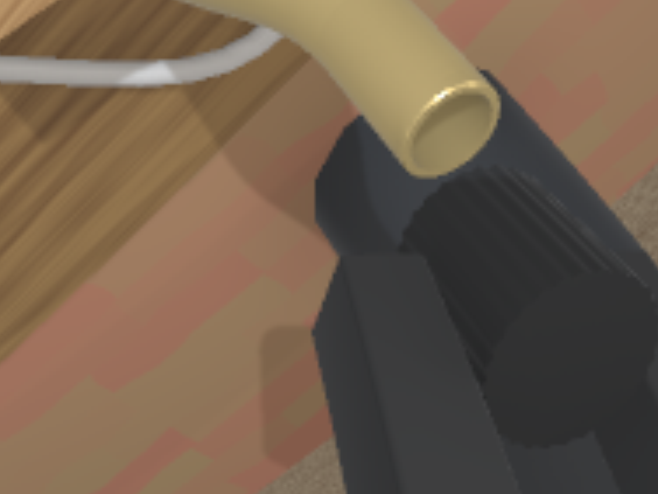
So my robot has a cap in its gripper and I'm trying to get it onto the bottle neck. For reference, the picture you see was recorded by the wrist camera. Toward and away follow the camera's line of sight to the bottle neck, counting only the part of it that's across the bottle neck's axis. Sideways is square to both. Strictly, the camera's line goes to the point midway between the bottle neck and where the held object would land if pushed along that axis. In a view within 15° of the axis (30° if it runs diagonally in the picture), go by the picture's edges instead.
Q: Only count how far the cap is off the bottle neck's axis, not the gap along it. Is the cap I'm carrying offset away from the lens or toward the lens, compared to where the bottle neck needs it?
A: It's offset away from the lens.
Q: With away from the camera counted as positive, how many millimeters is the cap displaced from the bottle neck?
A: 2 mm
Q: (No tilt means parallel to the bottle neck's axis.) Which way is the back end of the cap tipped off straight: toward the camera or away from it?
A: The back end is tipped toward the camera.
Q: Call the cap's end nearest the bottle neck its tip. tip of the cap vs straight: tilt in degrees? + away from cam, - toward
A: +21°
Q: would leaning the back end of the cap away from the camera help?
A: yes
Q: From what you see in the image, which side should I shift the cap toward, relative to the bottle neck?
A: The right
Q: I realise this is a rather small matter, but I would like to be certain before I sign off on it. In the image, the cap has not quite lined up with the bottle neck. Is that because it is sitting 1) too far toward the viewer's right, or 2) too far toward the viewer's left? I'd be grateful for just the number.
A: 2
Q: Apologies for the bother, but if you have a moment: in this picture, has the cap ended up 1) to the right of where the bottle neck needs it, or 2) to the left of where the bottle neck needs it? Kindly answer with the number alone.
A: 2
